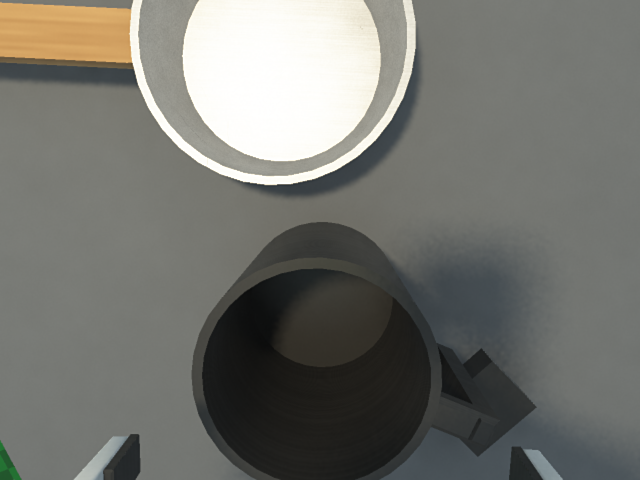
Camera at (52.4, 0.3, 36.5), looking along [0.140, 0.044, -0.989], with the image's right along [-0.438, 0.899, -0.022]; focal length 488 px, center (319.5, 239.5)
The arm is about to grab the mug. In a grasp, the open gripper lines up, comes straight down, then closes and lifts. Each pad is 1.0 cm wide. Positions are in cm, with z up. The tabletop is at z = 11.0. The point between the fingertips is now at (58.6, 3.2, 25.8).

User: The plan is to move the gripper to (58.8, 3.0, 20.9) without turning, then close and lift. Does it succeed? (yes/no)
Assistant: yes

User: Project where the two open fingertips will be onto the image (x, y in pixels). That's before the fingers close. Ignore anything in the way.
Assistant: (188, 373) and (449, 381)

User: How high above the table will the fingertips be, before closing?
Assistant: 9.9 cm

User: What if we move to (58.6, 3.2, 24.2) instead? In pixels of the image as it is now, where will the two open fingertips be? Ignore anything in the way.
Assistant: (162, 419) and (488, 429)

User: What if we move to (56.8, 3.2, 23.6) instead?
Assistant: (196, 352) and (513, 361)

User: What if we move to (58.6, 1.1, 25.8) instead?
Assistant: (61, 416) and (431, 427)

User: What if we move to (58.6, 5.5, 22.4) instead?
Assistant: (249, 419) and (534, 428)
